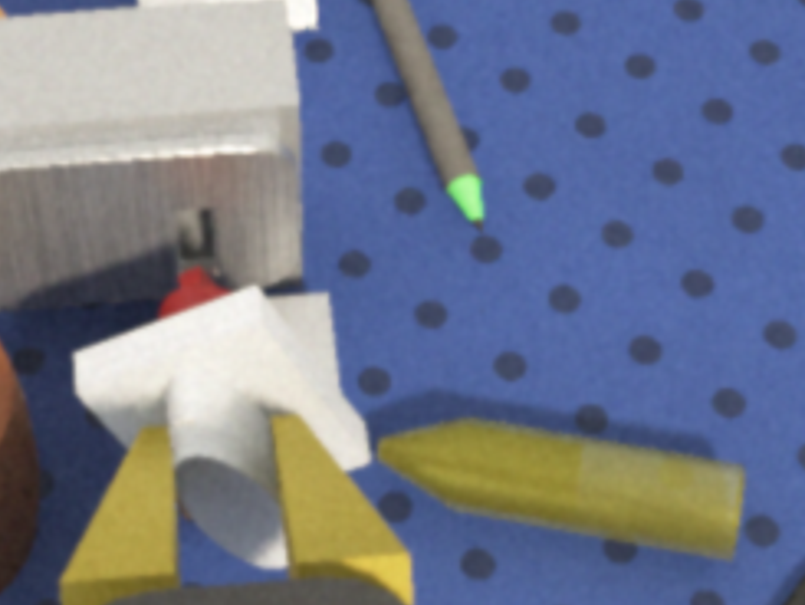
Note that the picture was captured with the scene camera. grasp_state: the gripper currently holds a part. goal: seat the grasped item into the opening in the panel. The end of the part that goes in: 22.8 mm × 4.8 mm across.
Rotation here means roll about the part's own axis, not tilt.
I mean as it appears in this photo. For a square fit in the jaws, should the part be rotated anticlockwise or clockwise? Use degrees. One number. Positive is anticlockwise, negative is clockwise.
-23

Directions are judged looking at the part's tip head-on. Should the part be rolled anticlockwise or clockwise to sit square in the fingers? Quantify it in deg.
23 deg anticlockwise
